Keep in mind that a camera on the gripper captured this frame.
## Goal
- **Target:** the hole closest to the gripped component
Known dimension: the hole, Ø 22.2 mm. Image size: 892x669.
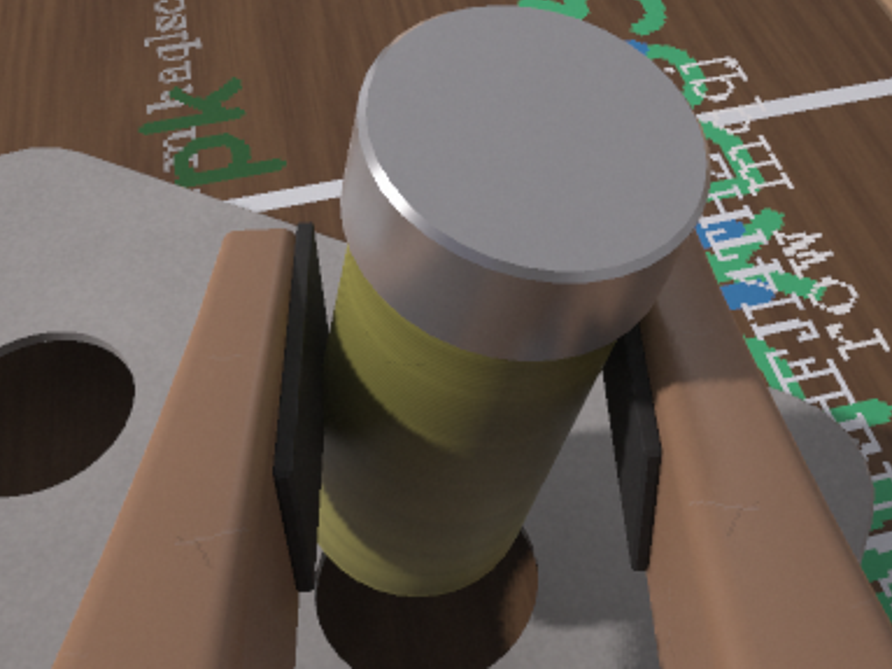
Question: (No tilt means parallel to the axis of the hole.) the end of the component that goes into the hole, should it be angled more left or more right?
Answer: right
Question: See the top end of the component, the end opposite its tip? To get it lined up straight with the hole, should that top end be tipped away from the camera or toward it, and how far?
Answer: Away from the camera, 9 degrees.
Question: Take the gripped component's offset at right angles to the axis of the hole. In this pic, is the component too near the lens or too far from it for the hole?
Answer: Too far
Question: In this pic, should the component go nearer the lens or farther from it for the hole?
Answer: Nearer
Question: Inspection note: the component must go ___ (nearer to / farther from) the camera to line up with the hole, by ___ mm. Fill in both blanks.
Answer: Nearer to, 3 mm
